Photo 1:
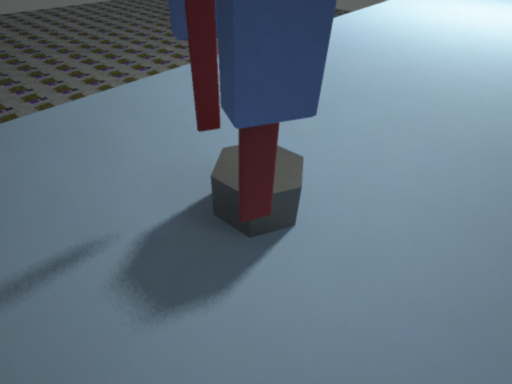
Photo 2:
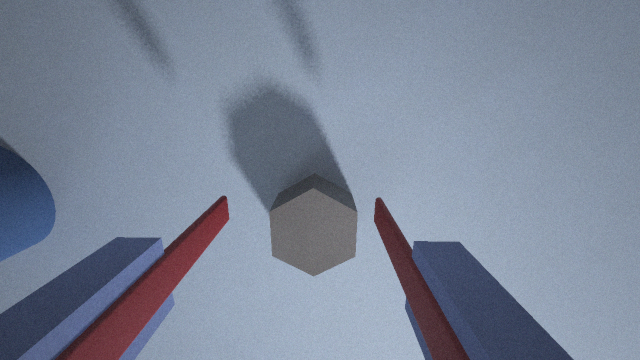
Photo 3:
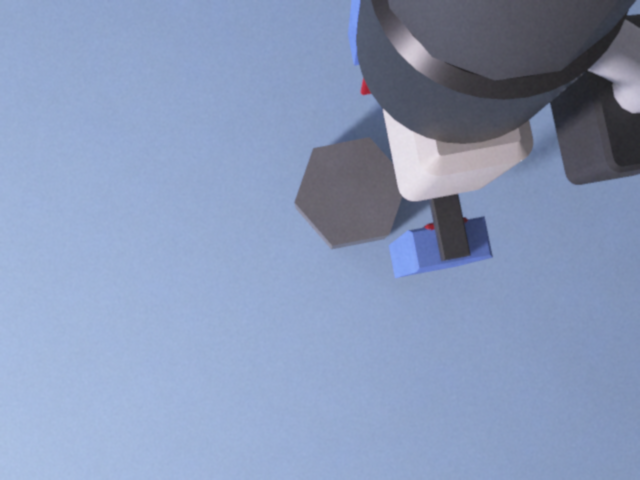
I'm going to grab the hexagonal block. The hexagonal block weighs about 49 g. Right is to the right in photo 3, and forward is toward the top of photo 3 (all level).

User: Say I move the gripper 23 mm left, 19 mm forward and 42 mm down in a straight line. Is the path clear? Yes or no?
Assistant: No
